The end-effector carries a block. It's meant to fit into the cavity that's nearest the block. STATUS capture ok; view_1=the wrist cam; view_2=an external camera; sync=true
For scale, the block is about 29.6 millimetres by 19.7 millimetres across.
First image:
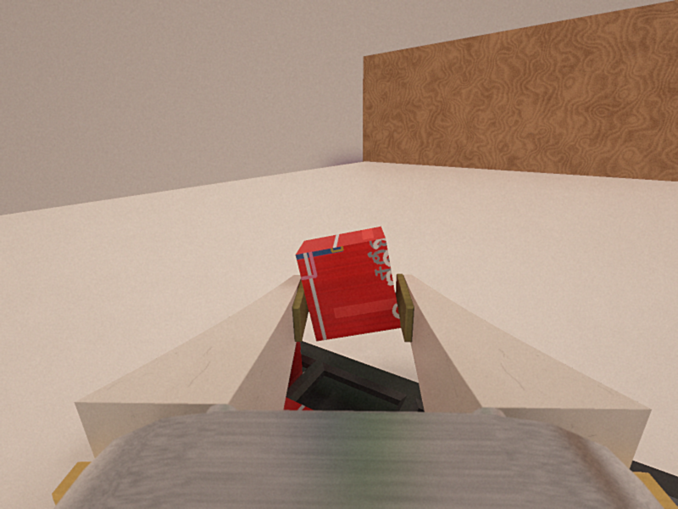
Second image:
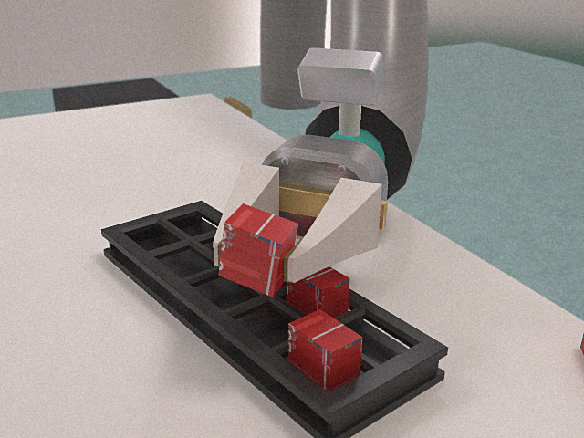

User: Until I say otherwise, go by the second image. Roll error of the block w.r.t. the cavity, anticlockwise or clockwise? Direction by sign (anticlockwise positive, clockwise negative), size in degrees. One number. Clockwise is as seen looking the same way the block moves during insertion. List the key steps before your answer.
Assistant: Across its lower end, its midline runs from x=227, y=264 to x=281, y=285
Matched to the cavity, that would run from x=237, y=258 to x=272, y=292
So it's rolled about 28° anticlockwise
Answer: 28
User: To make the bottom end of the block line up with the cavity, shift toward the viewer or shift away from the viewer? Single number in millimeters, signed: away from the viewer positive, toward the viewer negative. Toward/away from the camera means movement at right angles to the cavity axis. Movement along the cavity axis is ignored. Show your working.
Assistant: The second image: lower end at x=254, y=275, cavity at x=270, y=320
The first image: lower end at x=357, y=321, cavity at x=344, y=401
Let g be the gap along the axis, d the offset away from the second image's camera, and s the offset to the right in the second image
s ≈ -8.0 mm
In the second image it looks 22.0 mm out along the axis: 0.83 g + 0.56 d + 0.01 s = 22.0
In the first image it looks 26.8 mm out along the axis: 0.71 g - 0.64 d - 0.28 s = 26.8
Solving: g = 30.0 mm, d = -5.1 mm
Answer: 5.1
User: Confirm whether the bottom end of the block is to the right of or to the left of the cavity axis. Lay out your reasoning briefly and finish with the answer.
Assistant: Lower end at x=254, y=275, cavity at x=270, y=320
Gap along the axis ≈ 29.9 mm
Pushed straight in, it lands at x=255, y=325
Its miss has a component of 15.4 px to the left
Scale that way ≈ 1.93 px/mm
Offset = 15.4 / 1.93 = 8.0 mm
Answer: Left
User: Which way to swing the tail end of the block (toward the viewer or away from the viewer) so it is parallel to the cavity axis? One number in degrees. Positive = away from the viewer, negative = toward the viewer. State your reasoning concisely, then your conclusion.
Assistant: If it were straight, the block would be seen about 60° from end-on
It's seen about 51° from end-on
Its tail end leans 60 - 51 = 9° toward the viewer, so its lower end points away from the viewer
Answer: 9
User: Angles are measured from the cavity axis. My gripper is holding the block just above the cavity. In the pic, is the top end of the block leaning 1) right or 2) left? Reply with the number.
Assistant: 1
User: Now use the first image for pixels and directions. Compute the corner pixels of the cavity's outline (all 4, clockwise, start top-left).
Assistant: x=324, y=366, x=400, y=396, x=372, y=447, x=287, y=406
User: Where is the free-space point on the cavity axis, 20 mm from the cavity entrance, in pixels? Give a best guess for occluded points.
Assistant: x=344, y=357
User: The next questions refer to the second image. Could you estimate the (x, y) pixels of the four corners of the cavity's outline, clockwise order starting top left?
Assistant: x=231, y=313, x=269, y=297, x=310, y=326, x=271, y=344
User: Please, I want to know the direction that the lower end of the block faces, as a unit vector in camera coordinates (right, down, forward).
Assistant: [-0.14, 0.82, 0.56]
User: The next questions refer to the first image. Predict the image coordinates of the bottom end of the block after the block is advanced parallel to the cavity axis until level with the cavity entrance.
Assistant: x=357, y=386
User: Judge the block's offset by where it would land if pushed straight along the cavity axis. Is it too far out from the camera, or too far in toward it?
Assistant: Too far out from the camera, 7.9 mm.
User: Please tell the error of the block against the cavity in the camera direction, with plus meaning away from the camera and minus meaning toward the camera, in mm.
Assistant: +7.9 mm
